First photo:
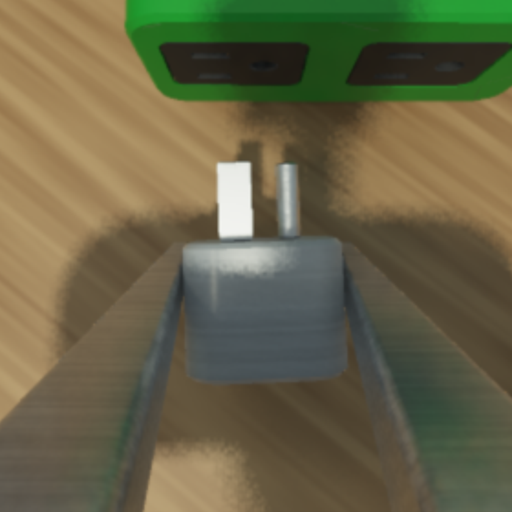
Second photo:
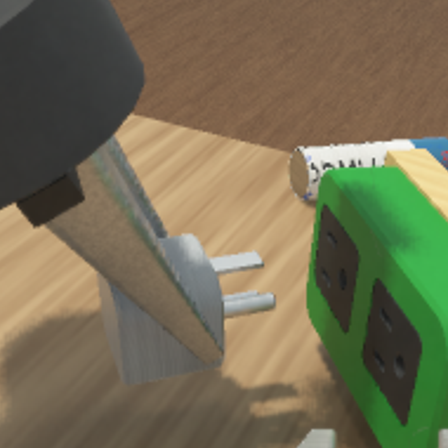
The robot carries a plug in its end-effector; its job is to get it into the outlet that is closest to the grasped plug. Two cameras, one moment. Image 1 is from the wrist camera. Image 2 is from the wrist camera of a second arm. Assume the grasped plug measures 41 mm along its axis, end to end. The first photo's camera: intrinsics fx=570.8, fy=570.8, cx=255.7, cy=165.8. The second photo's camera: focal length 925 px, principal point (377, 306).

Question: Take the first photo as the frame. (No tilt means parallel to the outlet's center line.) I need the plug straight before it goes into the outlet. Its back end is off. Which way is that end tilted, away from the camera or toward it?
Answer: Away from the camera.

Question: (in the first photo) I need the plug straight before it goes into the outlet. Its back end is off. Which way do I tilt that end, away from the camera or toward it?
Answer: Toward the camera.

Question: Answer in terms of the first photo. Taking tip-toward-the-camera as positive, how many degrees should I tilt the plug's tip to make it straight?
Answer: -4 degrees

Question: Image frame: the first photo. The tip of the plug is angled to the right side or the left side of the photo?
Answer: It is angled to the left side.

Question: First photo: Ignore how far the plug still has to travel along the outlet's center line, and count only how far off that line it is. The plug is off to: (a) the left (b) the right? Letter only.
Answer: b

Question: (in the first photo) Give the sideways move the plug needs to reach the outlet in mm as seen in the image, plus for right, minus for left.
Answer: -4.9 mm

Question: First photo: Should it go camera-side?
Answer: Yes.

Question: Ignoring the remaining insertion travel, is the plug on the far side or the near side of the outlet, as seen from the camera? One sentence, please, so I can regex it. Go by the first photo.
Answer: It is on the far side.
